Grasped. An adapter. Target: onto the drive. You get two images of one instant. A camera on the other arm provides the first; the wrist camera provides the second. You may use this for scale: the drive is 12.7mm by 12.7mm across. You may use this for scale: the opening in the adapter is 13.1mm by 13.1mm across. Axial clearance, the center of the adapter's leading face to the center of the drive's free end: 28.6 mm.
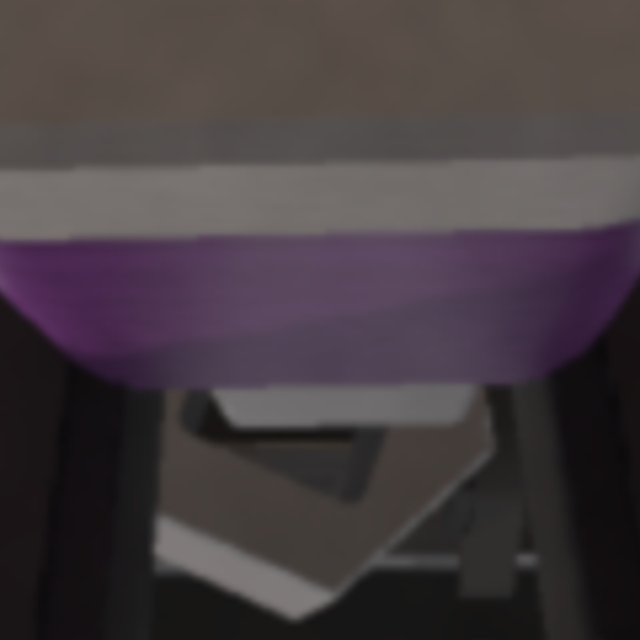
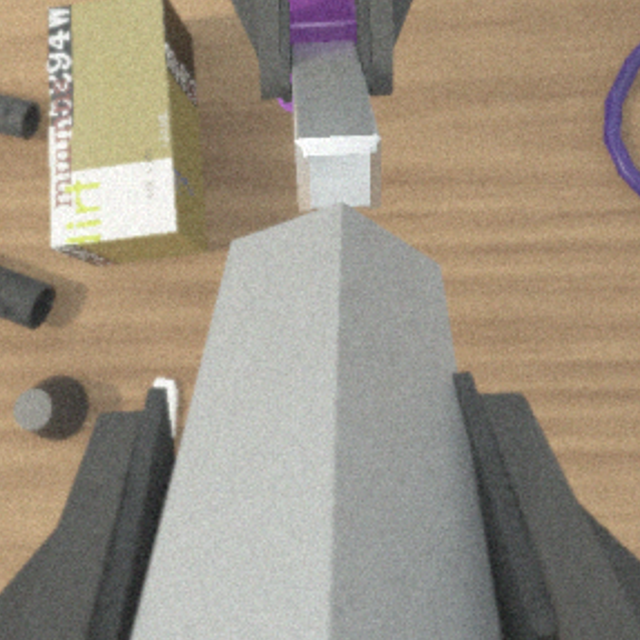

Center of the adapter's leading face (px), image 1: (303, 366)
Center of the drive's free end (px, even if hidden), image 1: (346, 298)
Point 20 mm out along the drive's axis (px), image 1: (351, 348)
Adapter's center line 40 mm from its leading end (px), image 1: (277, 430)
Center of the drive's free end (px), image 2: (340, 181)
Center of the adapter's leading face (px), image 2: (329, 300)
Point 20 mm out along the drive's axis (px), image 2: (351, 256)
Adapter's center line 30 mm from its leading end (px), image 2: (318, 519)
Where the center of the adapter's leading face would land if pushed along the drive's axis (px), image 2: (317, 182)
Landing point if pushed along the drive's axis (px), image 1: (285, 298)

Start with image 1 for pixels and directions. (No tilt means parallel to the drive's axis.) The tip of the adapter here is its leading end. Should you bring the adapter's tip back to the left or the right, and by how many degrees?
The left, 5.0°

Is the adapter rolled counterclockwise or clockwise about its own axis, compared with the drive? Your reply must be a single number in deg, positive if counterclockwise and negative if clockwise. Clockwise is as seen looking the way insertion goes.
22.3

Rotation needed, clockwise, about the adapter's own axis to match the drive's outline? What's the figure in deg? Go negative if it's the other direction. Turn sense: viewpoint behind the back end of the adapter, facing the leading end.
22.3

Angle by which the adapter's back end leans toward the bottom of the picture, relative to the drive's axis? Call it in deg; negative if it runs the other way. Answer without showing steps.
0.3
